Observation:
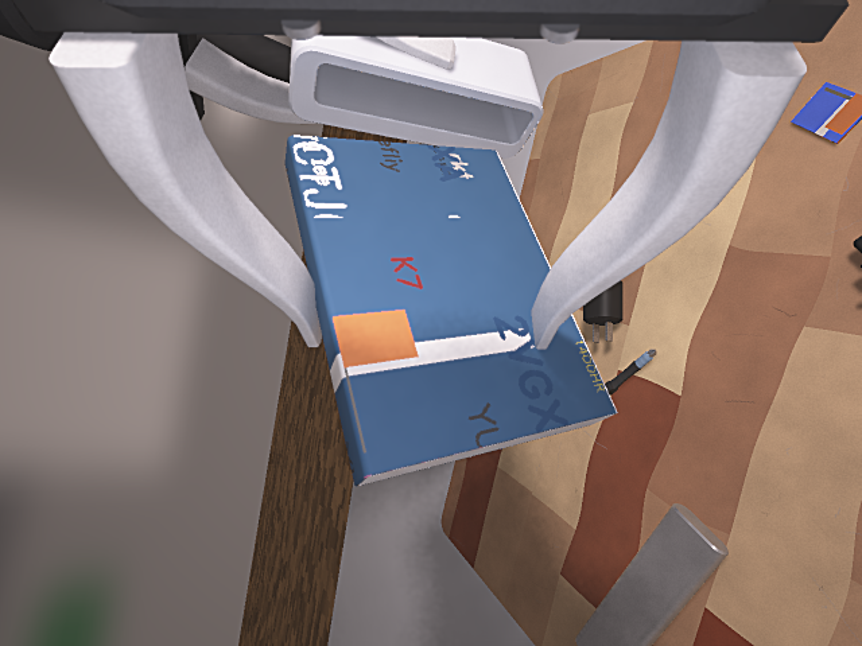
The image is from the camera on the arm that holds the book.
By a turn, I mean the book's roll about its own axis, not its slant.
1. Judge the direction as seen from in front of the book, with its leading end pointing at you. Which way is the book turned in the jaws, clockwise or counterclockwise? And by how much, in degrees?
counterclockwise, 20°

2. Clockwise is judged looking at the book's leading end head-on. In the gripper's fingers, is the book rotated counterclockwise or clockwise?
counterclockwise
